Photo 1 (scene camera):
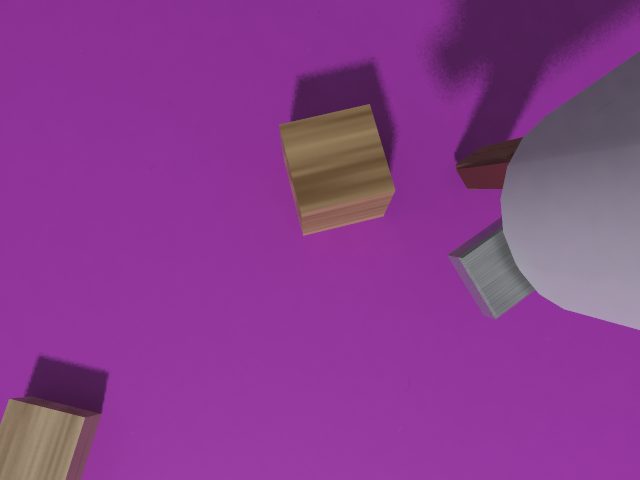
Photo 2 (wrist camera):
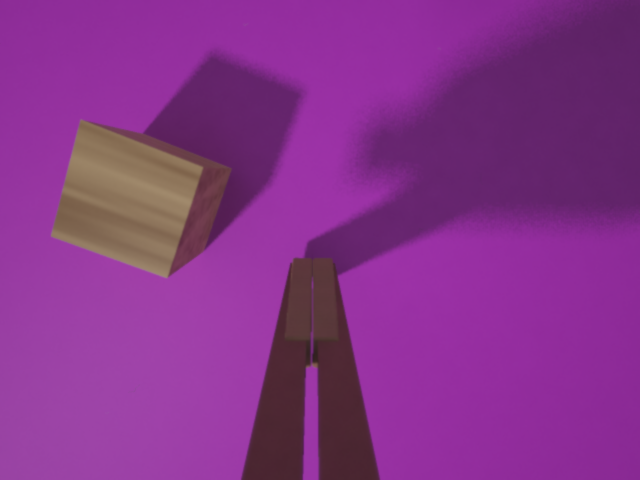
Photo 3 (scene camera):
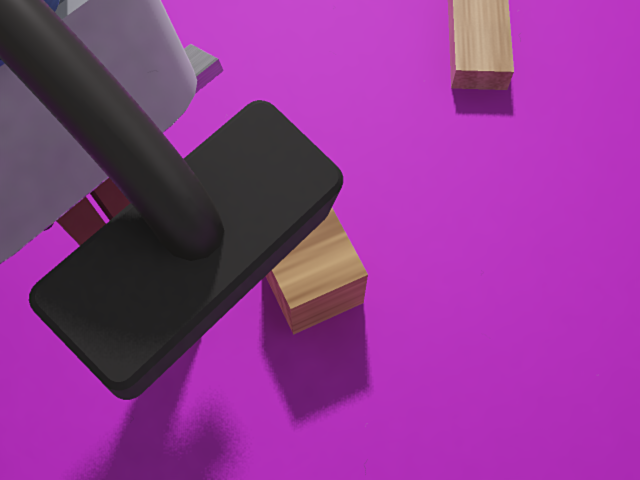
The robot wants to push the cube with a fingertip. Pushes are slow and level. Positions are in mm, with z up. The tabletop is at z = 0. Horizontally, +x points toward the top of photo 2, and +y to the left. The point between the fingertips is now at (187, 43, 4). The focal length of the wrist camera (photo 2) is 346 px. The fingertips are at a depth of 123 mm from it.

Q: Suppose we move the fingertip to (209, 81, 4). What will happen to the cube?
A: It slides along with almost no turn.

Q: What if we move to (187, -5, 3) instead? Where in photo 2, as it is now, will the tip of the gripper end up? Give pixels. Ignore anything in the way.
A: (446, 269)

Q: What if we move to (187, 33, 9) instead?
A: (342, 274)
